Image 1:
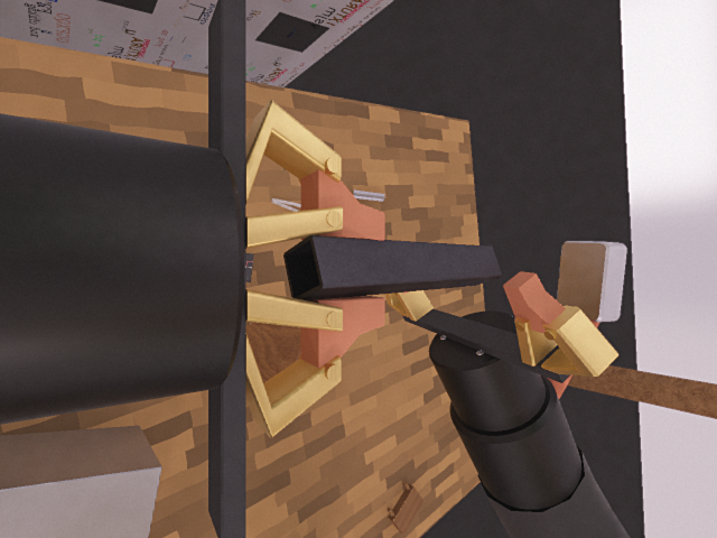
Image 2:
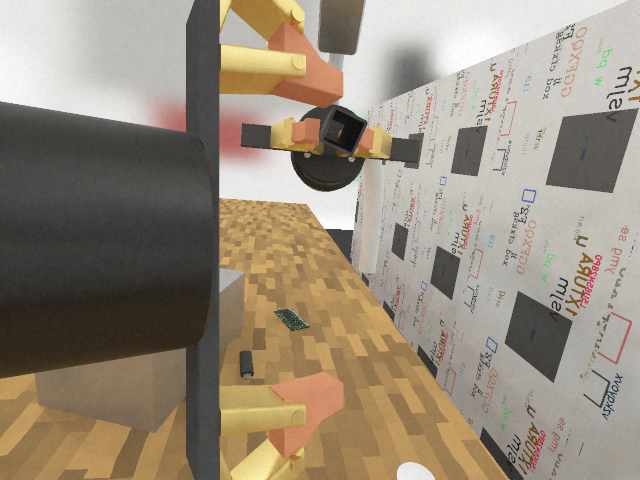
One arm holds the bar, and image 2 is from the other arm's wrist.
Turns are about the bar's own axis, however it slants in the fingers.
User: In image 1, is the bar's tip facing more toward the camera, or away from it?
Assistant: away

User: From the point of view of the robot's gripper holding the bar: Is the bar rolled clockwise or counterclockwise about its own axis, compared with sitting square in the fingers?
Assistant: counterclockwise

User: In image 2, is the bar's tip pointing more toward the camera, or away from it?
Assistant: toward

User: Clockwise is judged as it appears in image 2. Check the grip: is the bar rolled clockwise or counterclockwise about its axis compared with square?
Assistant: clockwise
